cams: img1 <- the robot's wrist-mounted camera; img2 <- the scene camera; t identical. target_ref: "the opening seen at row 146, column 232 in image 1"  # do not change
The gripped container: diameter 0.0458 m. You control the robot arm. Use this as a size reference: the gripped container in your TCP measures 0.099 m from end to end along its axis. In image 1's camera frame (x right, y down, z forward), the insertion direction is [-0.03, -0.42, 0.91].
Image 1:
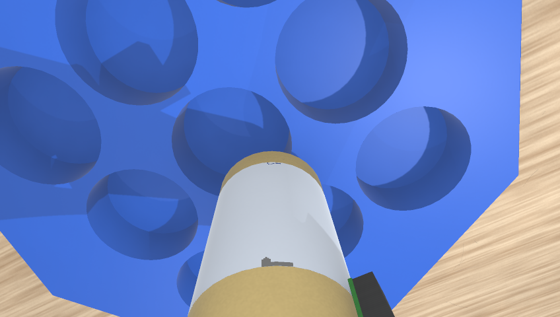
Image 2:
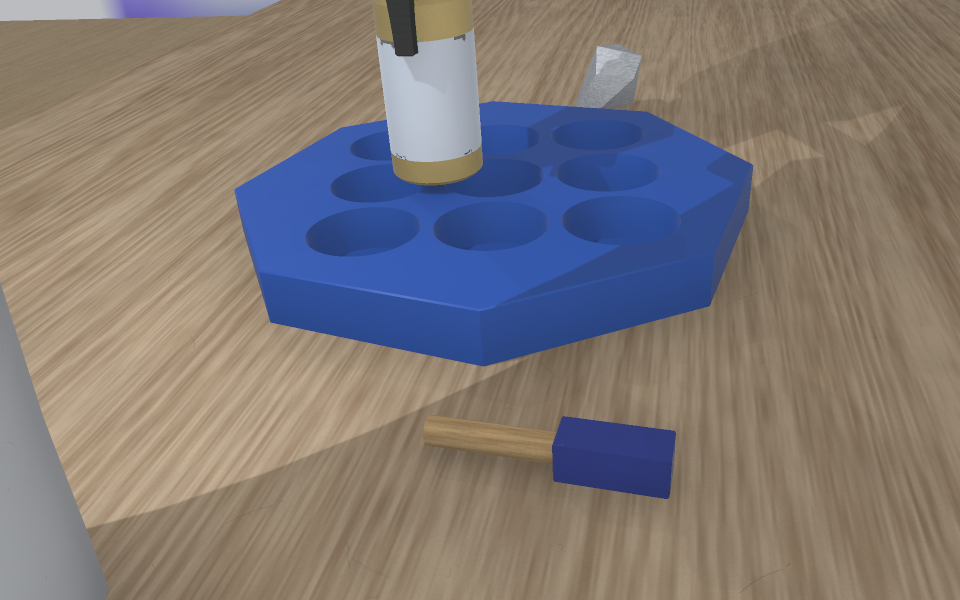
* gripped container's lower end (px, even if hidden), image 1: (271, 195)
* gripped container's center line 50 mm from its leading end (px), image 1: (273, 278)
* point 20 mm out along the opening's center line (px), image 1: (226, 167)
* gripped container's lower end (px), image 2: (438, 169)
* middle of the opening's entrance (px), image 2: (493, 176)
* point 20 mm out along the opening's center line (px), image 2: (491, 139)
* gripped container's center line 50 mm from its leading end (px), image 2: (428, 71)
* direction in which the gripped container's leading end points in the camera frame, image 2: [0.07, 0.86, 0.51]
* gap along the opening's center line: 5.2 mm
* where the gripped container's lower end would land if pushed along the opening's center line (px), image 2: (439, 178)
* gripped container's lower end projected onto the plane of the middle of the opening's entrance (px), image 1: (271, 189)
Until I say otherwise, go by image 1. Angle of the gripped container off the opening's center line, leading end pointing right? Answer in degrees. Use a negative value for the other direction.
0
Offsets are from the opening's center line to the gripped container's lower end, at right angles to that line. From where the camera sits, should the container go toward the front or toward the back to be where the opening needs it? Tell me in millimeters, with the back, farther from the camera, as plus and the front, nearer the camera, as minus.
-19.6 mm
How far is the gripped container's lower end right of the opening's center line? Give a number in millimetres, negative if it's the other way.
19.7
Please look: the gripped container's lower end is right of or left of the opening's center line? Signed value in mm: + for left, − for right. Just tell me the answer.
-19.7
